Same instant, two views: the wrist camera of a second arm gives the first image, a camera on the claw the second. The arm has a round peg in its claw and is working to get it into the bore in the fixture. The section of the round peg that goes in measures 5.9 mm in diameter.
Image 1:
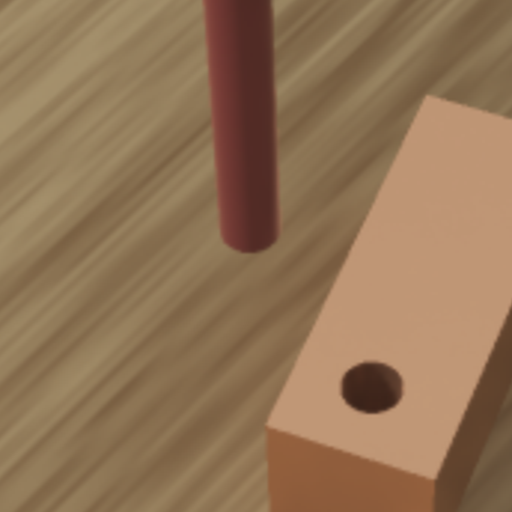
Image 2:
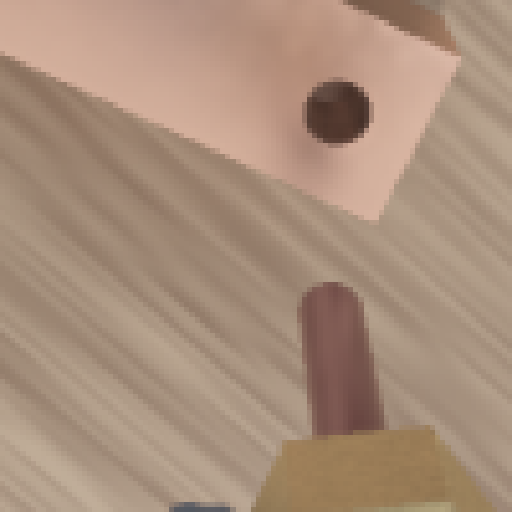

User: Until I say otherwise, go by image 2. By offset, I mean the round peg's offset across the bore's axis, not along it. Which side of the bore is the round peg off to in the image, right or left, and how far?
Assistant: Left, 3.3 mm
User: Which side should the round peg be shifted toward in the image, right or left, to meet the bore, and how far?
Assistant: Right, 3.3 mm
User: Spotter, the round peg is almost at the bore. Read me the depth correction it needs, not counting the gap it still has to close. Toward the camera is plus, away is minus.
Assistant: +11.5 mm
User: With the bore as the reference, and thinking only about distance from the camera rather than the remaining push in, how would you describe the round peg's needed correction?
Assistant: Closer to the camera
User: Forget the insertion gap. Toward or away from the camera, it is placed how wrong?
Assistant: Too far away from the camera
